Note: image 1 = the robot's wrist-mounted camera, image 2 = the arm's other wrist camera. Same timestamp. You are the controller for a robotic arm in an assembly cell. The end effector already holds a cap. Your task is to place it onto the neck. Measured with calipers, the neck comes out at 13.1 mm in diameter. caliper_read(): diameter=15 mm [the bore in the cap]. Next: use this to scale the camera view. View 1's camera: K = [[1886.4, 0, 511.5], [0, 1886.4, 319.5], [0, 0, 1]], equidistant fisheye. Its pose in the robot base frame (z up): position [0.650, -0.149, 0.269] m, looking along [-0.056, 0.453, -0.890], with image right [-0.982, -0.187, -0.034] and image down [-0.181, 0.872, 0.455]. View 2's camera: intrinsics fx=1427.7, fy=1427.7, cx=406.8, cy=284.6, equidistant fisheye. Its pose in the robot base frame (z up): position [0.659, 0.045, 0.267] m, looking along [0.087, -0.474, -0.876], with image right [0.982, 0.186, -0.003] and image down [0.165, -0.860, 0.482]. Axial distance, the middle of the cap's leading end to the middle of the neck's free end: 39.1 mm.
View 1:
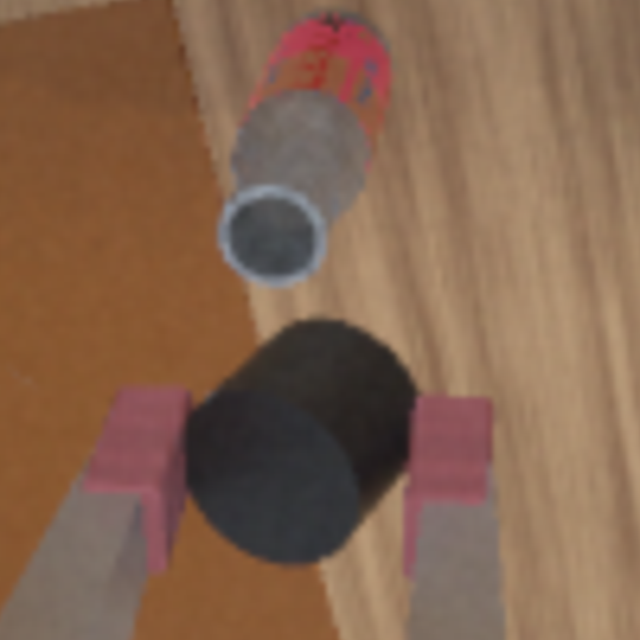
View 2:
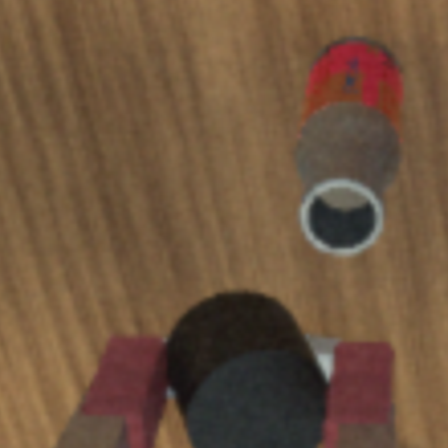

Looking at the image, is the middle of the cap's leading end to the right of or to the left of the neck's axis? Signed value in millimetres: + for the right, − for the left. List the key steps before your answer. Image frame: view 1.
Leading end at [340, 402], neck at [272, 238]
Gap along the axis ≈ 39.1 mm
Pushed straight on, it lands at [378, 237]
Its miss has a component of 101.5 px to the right
Scale that way ≈ 8.52 px/mm
Offset = 101.5 / 8.52 = 11.9 mm
So: 11.9
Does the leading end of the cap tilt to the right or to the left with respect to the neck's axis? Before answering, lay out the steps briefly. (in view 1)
Leading end at [340, 402]
10 mm back along its center line: [294, 450]
If it were straight, that would be at [328, 455]
The difference has a component of 33.4 px to the left
At about 10.62 px/mm, that's 33.4 / 10.62 = 3.1 mm
Its rear end leans asin(3.1 / 10) = 18° that way, so its leading end points to the right
So: right
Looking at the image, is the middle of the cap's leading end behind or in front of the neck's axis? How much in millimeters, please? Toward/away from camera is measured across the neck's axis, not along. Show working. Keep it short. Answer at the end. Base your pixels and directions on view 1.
View 1: leading end at [340, 402], neck at [272, 238]
View 2: leading end at [232, 352], neck at [341, 218]
Let g be the gap along the axis, d the offset away from view 1's camera, and s the offset to the right in view 1
s ≈ 11.9 mm
In view 1 it looks 13.0 mm out along the axis: 0.44 g + 0.9 d - 0.05 s = 13.0
In view 2 it looks 18.8 mm out along the axis: 0.44 g - 0.88 d - 0.17 s = 18.8
Solving: g = 39.2 mm, d = -4.1 mm
So: 4.1 mm in front
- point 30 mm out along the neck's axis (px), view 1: [230, 359]
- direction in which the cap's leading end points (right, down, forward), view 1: [0.36, -0.42, 0.83]
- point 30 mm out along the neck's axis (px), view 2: [331, 316]
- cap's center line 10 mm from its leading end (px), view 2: [250, 392]
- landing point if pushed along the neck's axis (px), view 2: [260, 220]
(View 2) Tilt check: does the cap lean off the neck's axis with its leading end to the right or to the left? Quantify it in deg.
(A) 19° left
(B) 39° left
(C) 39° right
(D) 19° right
A
